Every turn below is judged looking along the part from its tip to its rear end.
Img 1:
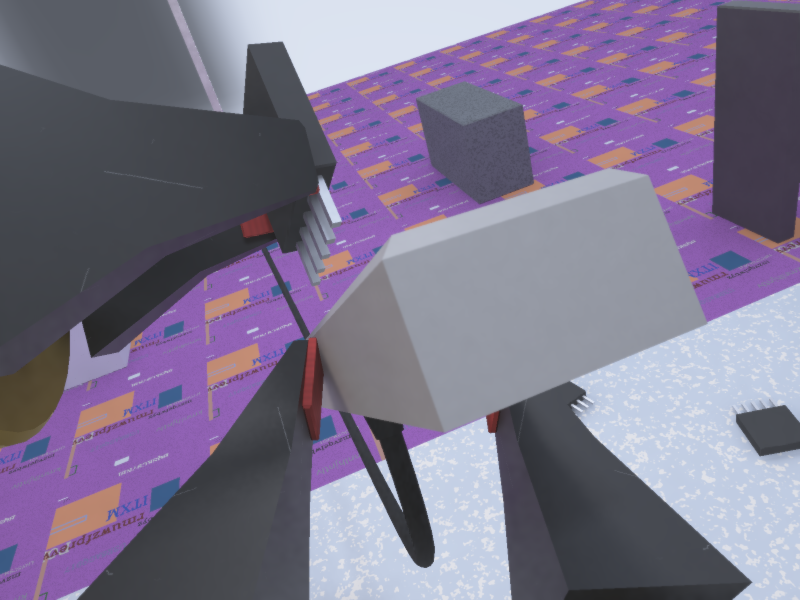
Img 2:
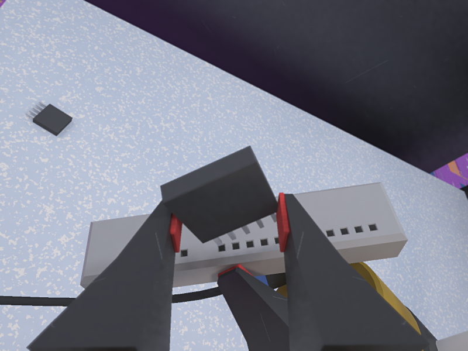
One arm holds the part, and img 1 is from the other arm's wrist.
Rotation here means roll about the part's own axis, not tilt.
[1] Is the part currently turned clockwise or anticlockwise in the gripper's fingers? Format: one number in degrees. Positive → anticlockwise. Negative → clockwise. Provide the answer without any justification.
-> -14.8
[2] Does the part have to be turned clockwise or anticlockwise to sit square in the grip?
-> Anticlockwise
